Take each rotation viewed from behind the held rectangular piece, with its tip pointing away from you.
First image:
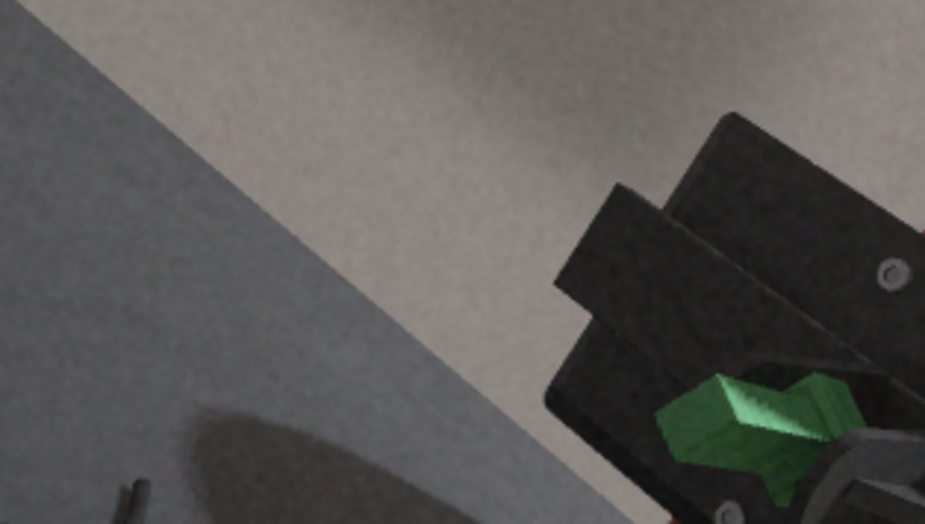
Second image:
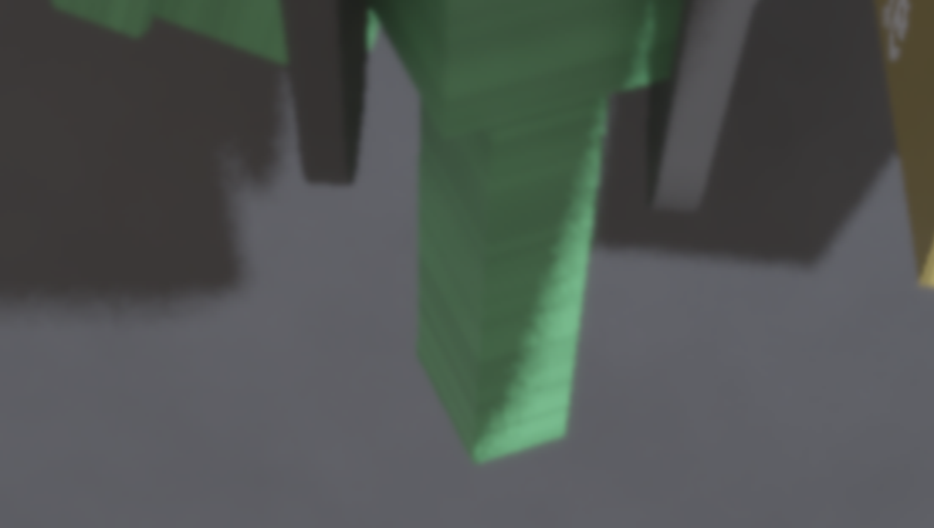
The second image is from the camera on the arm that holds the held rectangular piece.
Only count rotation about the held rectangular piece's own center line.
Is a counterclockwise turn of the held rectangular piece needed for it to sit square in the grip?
No
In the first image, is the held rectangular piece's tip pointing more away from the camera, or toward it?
Toward
